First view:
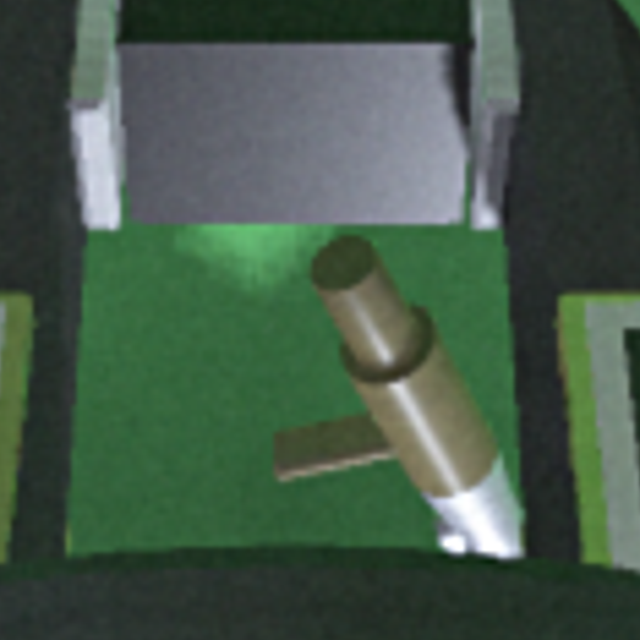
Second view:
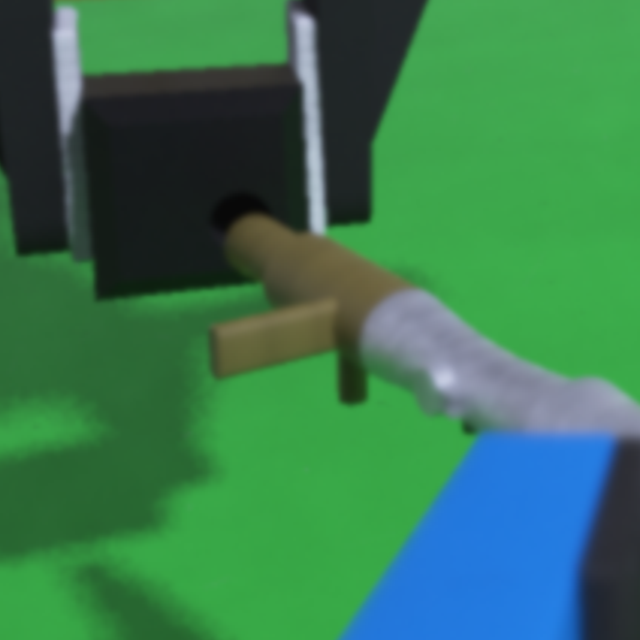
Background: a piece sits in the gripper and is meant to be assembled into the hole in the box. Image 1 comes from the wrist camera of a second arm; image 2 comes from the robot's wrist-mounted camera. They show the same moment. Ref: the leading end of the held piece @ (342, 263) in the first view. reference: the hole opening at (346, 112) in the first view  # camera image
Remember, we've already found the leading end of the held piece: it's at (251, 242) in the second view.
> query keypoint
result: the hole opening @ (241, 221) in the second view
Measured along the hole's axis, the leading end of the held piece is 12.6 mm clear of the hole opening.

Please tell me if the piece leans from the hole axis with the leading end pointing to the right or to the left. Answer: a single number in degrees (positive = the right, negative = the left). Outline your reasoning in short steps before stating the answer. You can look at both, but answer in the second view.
Leading end at (251, 242)
30 mm back along its center line: (435, 355)
If it were straight, that would be at (288, 348)
The difference has a component of 150.5 px to the right
At about 14.74 px/mm, that's 150.5 / 14.74 = 10.2 mm
Its rear end leans asin(10.2 / 30) = 20° that way, so its leading end points to the left
Final answer: -20
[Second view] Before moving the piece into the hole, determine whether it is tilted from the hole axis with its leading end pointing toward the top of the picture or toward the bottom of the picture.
Up
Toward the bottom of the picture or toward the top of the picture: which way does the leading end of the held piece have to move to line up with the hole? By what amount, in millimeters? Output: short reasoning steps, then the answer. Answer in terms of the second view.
Leading end at (251, 242), hole at (241, 221)
Gap along the axis ≈ 12.6 mm
Pushed straight in, it lands at (240, 209)
Its miss has a component of 12.1 px toward the top of the picture
Scale that way ≈ 10.71 px/mm
Offset = 12.1 / 10.71 = 1.1 mm
Final answer: Down, 1.1 mm
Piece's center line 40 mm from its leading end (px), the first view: (502, 545)
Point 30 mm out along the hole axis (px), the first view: (338, 413)
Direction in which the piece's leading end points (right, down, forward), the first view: [-0.34, -0.70, -0.62]
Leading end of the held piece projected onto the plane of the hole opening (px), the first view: (345, 124)
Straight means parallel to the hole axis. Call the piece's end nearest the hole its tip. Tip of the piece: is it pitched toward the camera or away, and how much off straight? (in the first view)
Toward, 6°
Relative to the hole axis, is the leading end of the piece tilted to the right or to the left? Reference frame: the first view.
Left
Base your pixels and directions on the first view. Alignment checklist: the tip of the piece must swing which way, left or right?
right
